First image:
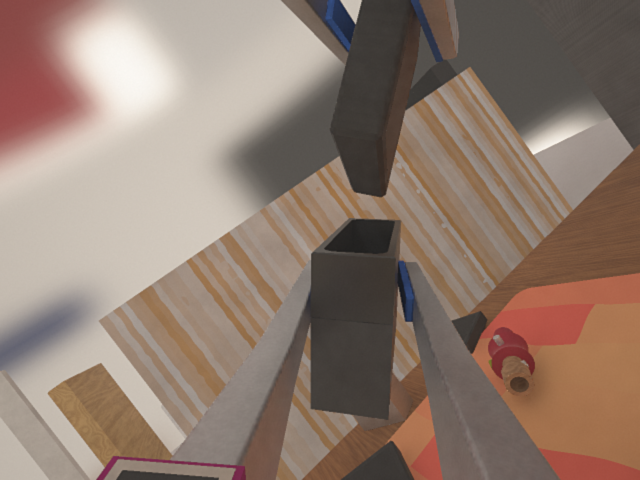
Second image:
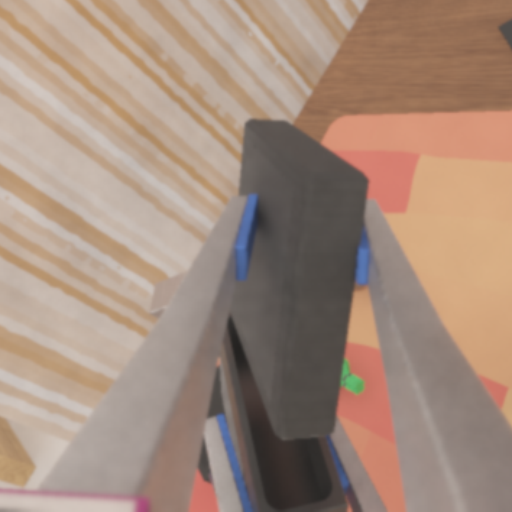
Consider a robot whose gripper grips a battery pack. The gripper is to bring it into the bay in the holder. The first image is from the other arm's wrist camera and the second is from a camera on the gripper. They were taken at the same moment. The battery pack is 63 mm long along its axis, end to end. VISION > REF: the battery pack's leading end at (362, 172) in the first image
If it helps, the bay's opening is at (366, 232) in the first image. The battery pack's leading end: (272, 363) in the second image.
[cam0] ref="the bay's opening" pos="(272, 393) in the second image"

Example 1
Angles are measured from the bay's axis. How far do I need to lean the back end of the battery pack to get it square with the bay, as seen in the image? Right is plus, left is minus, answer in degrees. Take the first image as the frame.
-11°
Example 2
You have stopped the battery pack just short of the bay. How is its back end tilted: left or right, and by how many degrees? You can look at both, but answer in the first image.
Right, 11°
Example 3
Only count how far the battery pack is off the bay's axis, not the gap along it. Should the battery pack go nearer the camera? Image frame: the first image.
No
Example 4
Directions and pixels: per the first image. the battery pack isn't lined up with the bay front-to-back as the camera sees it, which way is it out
forward, toward the camera
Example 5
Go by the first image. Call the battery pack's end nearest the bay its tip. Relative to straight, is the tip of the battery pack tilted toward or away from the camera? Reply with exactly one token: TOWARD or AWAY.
TOWARD
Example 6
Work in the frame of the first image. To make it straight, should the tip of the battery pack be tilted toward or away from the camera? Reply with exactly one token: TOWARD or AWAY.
AWAY
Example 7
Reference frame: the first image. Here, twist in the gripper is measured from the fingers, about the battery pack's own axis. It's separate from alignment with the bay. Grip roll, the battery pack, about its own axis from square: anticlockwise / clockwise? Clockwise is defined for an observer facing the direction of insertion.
anticlockwise
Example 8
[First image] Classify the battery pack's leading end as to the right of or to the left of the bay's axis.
left
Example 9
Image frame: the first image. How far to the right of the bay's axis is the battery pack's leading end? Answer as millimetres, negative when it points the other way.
-1.9
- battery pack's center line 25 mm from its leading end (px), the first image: (378, 103)
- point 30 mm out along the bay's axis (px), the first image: (368, 146)
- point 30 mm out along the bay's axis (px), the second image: (274, 329)
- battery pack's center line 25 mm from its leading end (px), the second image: (281, 280)
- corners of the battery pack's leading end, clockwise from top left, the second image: (232, 311), (267, 310), (328, 435), (280, 439)
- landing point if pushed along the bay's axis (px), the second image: (271, 407)
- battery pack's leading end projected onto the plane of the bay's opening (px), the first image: (360, 234)
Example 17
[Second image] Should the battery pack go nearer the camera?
No
